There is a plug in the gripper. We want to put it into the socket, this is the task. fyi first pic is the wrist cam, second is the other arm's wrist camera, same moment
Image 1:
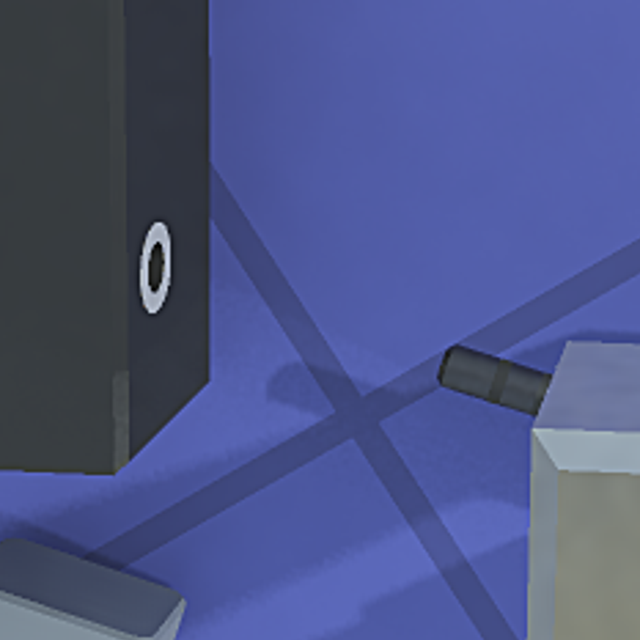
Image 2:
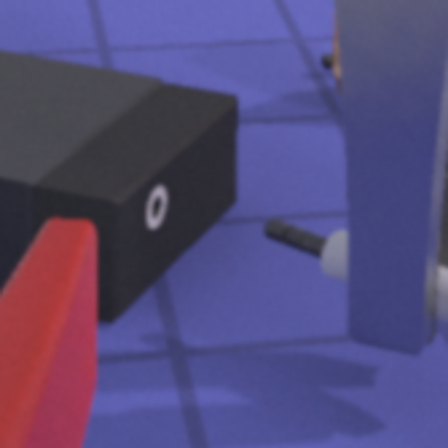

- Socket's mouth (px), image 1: (155, 267)
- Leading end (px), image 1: (442, 363)
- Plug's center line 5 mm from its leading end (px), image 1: (503, 382)
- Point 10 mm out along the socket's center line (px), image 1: (282, 273)
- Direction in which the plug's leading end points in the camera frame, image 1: [-0.95, -0.31, -0.06]
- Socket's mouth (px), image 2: (156, 207)
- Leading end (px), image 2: (268, 227)
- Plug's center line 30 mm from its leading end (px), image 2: (416, 283)
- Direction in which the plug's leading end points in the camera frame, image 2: [-0.81, -0.17, 0.56]
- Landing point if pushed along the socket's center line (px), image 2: (141, 201)
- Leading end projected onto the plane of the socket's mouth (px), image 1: (141, 349)
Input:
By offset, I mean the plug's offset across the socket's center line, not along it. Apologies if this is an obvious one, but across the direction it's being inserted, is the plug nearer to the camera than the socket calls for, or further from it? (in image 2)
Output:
nearer
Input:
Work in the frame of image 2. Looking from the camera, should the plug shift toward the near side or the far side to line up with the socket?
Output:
Far side
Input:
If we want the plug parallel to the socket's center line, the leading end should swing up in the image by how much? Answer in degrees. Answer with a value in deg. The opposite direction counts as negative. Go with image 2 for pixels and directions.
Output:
-8
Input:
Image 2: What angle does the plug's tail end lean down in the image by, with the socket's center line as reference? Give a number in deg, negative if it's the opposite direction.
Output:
+8
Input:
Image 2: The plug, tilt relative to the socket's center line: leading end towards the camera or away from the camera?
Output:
Away
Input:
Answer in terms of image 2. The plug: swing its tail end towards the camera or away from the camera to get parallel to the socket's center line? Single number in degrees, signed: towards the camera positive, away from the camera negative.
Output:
-14
